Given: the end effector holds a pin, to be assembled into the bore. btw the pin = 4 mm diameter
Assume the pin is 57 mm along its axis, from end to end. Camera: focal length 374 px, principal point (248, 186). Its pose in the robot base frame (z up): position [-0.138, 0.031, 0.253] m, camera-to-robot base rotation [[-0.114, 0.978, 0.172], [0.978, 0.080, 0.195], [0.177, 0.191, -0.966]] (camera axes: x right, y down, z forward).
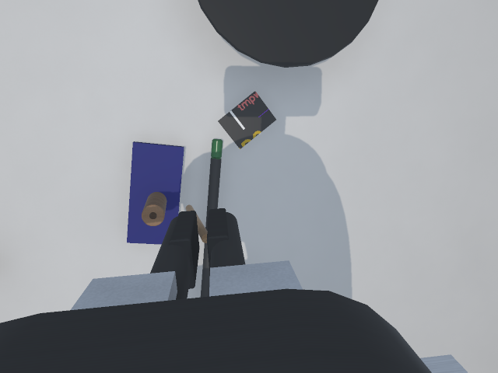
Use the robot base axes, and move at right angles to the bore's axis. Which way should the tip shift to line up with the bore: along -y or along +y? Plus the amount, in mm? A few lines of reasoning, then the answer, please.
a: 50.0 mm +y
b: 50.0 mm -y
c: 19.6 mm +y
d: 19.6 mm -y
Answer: Move right ≈ -20.3 mm, along [-0.12, 0.99, 0.00]
Move down in the image ≈ 3.9 mm, along [0.99, 0.12, 0.00]
y: -20.3 × 0.99 + 3.9 × 0.12 = -19.6 mm
Answer: d

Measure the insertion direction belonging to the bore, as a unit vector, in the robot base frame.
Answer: [0.00, 0.00, -1.00]

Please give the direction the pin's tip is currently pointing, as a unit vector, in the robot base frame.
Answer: [0.02, -0.10, -0.99]

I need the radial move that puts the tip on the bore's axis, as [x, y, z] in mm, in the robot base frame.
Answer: [6.2, -19.7, 0.0]

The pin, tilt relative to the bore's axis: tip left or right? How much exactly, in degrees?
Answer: 6° left

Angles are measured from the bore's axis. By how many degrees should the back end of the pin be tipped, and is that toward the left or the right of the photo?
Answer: 6°, toward the left.

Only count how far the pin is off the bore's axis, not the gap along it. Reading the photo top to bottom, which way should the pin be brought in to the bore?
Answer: Toward the bottom

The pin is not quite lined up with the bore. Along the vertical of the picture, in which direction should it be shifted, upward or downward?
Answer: Downward

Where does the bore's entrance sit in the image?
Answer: (153, 215)

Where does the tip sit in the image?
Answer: (189, 208)

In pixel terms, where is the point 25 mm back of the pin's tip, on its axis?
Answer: (195, 219)

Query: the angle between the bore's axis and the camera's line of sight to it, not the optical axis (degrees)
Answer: 16

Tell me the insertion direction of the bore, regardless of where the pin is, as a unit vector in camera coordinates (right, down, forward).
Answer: [-0.18, -0.19, 0.97]

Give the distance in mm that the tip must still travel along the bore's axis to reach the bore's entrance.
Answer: 1.7 mm

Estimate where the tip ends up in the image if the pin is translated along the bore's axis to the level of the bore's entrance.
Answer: (189, 207)

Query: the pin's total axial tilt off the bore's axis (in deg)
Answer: 6
